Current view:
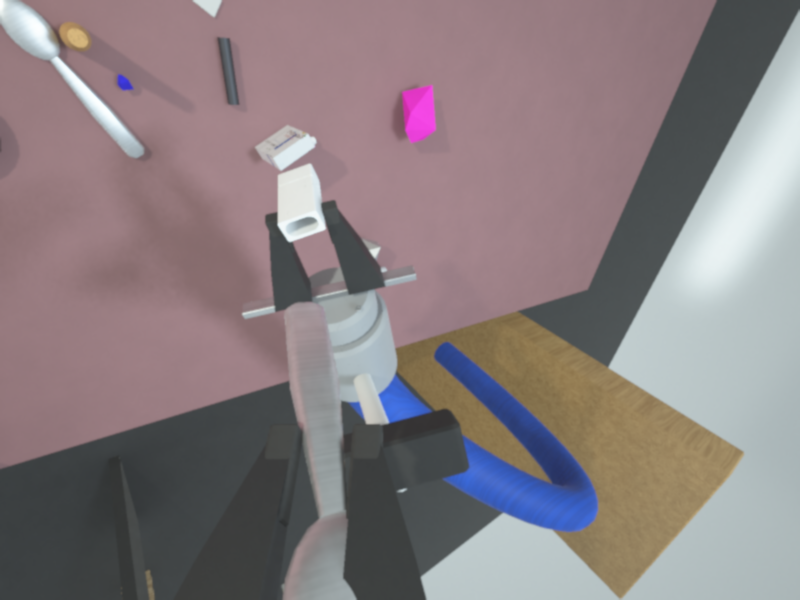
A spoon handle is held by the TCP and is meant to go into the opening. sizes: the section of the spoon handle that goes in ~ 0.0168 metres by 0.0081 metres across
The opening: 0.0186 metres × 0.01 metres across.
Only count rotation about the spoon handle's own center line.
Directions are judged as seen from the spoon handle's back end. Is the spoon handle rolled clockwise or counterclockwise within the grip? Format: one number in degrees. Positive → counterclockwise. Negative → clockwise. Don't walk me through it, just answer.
-8
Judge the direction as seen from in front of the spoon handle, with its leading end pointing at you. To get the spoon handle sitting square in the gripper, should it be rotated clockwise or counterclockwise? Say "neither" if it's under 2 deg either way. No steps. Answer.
Clockwise
